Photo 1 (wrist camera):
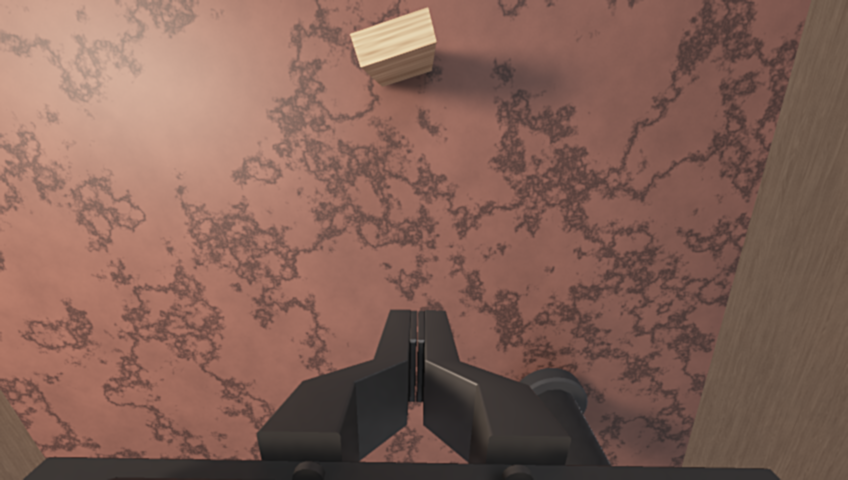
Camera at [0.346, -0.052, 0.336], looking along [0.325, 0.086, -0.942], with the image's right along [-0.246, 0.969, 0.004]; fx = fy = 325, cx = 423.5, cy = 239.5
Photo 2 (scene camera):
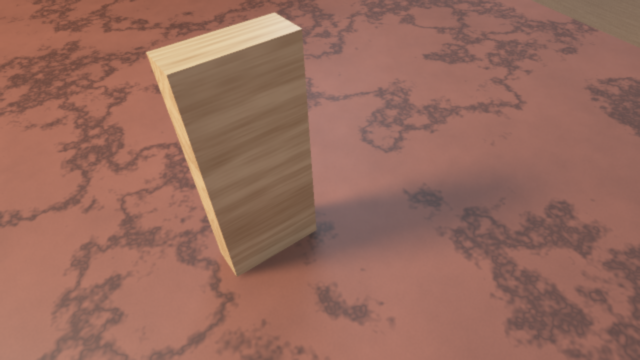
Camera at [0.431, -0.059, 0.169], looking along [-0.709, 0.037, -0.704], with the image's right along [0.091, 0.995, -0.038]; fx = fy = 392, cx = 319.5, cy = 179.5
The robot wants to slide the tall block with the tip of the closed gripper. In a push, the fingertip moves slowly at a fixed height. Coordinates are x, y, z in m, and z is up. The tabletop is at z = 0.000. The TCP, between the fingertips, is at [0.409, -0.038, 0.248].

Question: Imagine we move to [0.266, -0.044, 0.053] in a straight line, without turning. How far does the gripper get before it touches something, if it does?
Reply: About 0.193 m
